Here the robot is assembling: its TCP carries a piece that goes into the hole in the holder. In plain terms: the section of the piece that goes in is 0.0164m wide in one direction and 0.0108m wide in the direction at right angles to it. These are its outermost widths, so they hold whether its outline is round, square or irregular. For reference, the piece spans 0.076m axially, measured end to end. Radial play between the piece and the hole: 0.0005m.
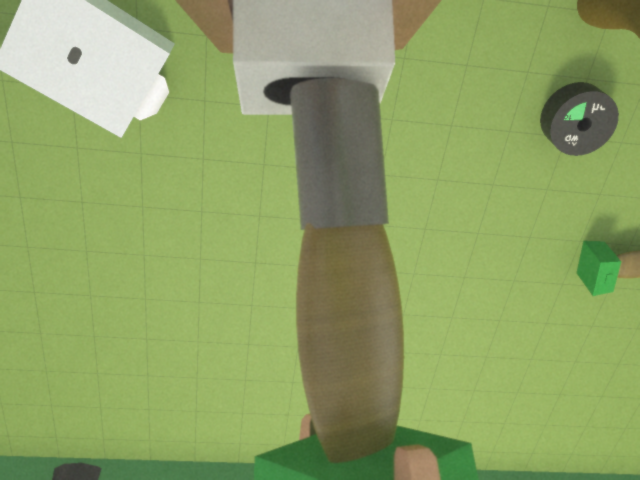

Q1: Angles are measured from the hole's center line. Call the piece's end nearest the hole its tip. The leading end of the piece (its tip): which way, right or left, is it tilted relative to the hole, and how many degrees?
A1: Left, 3°
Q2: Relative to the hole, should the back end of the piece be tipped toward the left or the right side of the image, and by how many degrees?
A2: Toward the left side, 3 degrees
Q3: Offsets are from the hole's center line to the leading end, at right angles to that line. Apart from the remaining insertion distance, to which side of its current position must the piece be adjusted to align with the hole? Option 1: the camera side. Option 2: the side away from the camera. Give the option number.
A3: 2
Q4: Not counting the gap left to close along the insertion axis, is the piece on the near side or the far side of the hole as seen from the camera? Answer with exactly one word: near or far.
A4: near
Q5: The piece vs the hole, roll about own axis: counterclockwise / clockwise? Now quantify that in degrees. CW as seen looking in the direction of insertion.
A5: clockwise, 38 degrees
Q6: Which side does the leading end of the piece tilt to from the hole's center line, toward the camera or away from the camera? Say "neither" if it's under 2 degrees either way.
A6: toward
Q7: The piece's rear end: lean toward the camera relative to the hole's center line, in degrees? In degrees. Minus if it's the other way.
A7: -12
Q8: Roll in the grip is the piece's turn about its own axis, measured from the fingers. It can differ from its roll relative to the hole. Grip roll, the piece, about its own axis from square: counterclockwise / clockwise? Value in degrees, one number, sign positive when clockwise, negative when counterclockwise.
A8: 15
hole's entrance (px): (312, 92)
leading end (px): (335, 88)
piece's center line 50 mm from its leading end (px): (357, 384)
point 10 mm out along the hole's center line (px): (313, 145)
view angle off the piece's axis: 76 degrees
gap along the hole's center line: 2 mm
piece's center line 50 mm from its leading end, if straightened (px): (344, 394)
